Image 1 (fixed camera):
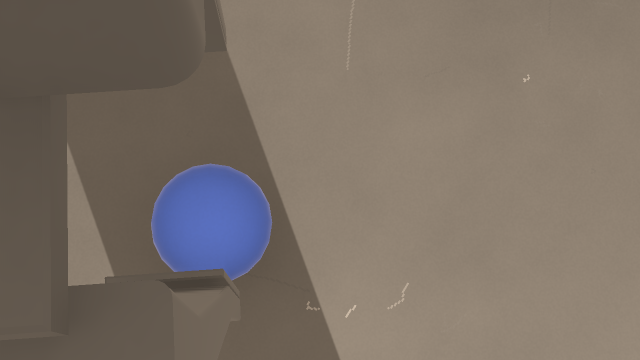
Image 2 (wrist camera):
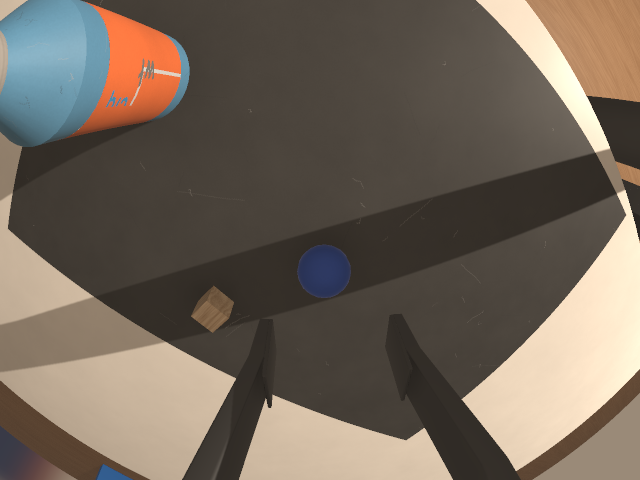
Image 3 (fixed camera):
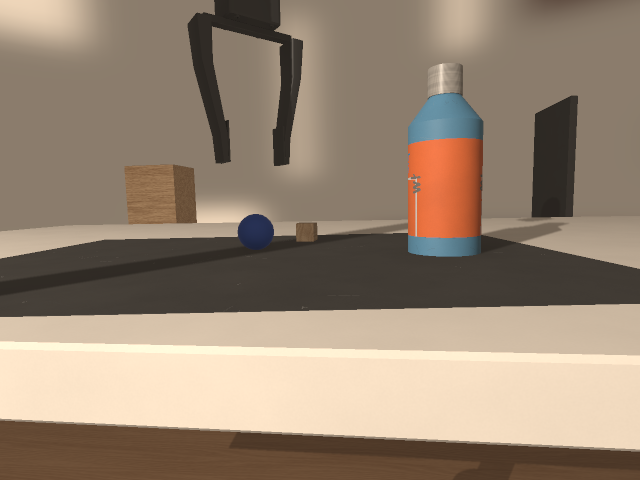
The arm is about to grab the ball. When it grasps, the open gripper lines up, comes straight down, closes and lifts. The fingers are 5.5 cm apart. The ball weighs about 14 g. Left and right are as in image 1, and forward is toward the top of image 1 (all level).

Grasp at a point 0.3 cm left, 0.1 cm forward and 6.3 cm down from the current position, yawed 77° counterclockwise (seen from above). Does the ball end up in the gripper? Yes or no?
Yes
